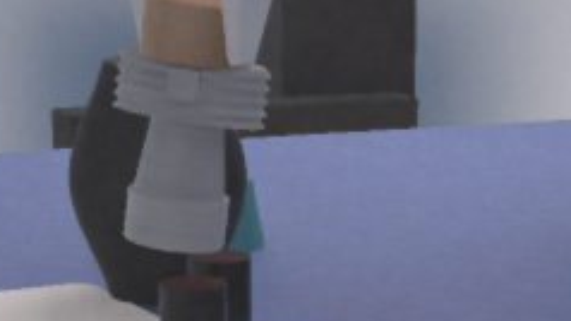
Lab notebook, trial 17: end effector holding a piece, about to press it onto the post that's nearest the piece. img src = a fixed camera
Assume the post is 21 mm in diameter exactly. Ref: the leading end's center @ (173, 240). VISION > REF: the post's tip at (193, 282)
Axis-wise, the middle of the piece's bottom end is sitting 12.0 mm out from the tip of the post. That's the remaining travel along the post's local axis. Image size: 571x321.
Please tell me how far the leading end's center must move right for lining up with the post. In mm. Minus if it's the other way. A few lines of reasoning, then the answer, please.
Leading end at (173, 240), post at (193, 282)
Gap along the axis ≈ 12.0 mm
Pushed straight on, it lands at (174, 278)
Its miss has a component of 18.6 px left
Scale that way ≈ 3.22 px/mm
Offset = 18.6 / 3.22 = 5.8 mm
=> 5.8
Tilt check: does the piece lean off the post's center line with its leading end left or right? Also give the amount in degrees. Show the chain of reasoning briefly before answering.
Leading end at (173, 240)
50 mm back along its center line: (192, 79)
If it were straight, that would be at (170, 77)
The difference has a component of 22.1 px right
At about 3.32 px/mm, that's 22.1 / 3.32 = 6.7 mm
Its rear end leans asin(6.7 / 50) = 8° that way, so its leading end points left
=> 8 deg left
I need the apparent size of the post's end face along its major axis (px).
68
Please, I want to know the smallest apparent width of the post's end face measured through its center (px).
15
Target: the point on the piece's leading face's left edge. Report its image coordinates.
(123, 234)
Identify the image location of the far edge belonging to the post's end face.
(192, 275)
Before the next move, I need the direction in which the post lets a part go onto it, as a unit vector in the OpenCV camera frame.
[0.00, 0.95, 0.32]
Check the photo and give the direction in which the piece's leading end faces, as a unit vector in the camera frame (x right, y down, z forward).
[-0.14, 0.93, 0.34]
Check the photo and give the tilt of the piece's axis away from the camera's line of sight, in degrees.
77
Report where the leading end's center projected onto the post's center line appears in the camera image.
(192, 244)
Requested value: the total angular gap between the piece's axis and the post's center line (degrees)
8
